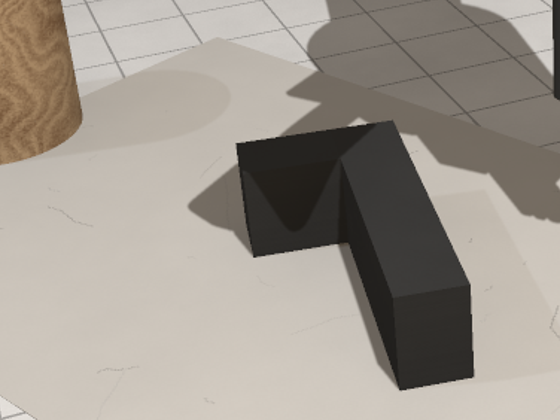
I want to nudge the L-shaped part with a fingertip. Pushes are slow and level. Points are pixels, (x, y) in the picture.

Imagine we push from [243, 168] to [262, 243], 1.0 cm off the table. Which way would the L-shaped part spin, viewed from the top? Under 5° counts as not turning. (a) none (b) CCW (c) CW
b

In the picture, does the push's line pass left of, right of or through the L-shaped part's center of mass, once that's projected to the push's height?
Left of it

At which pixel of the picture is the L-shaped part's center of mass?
[370, 230]

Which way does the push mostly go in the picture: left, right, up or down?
down
